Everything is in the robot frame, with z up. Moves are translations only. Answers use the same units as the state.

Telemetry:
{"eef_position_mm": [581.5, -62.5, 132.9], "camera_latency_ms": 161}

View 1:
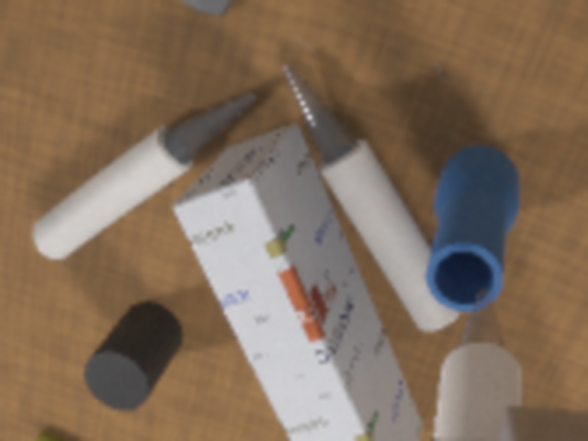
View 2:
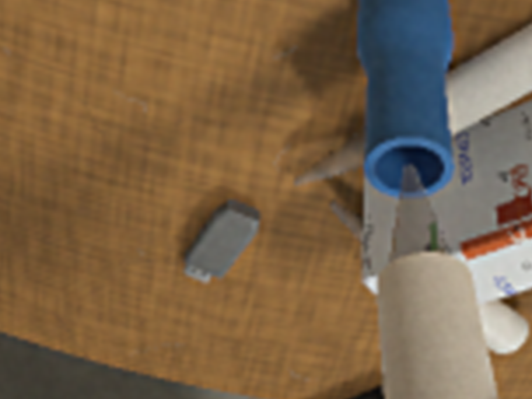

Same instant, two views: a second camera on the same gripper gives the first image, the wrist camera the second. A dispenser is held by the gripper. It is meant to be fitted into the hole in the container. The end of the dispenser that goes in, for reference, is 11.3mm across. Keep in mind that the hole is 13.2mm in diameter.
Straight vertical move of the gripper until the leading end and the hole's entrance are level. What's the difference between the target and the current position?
[0.0, 0.0, -5.3]
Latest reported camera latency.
161 ms
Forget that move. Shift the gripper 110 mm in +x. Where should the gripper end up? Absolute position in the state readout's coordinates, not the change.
[691.5, -62.5, 132.9]
